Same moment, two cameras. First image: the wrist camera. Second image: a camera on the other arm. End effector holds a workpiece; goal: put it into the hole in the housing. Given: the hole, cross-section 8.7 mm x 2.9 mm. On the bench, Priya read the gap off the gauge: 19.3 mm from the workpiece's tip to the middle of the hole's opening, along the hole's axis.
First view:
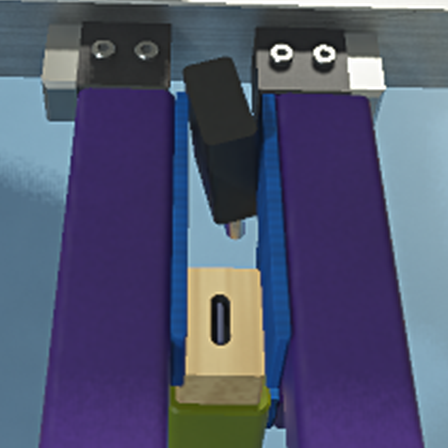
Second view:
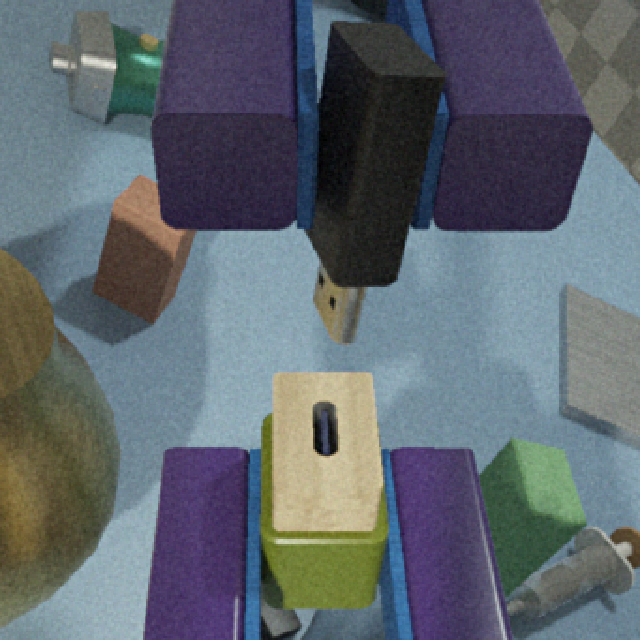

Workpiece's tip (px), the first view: x=229, y=213
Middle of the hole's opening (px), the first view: x=220, y=319
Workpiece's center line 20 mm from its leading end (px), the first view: x=221, y=123
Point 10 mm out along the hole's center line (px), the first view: x=224, y=278
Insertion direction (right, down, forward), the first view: [-0.04, 0.67, 0.74]
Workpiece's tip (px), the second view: x=333, y=321
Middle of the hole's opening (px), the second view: x=325, y=427
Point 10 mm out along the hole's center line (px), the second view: x=330, y=365
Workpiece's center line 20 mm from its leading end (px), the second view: x=375, y=107
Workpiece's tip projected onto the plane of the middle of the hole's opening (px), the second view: x=324, y=452
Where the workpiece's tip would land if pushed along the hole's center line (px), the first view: x=221, y=297
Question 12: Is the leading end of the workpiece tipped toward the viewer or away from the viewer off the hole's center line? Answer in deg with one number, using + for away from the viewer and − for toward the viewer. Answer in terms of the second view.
-9
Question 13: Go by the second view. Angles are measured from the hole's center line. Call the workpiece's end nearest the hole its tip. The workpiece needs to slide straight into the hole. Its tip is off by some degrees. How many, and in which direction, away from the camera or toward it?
9 degrees, toward the camera.
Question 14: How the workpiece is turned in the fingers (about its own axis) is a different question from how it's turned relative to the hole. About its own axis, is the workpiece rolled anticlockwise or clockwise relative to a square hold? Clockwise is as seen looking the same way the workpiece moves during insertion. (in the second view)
Anticlockwise
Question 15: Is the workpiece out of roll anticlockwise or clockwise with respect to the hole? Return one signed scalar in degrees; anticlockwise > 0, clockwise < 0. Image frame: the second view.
14
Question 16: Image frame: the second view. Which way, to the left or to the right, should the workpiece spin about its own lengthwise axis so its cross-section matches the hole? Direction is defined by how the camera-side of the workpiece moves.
Left
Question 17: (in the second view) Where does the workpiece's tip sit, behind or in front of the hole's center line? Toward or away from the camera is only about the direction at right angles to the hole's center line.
In front
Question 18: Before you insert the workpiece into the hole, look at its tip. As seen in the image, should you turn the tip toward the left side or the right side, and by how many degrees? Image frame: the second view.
The right side, 6 degrees
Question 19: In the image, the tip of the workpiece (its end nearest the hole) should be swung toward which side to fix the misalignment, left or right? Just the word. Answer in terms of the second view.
right
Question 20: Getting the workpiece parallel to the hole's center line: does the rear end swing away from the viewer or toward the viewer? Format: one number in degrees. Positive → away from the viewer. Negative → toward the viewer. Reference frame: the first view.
9
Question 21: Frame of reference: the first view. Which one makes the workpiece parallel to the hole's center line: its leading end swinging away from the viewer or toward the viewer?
Toward
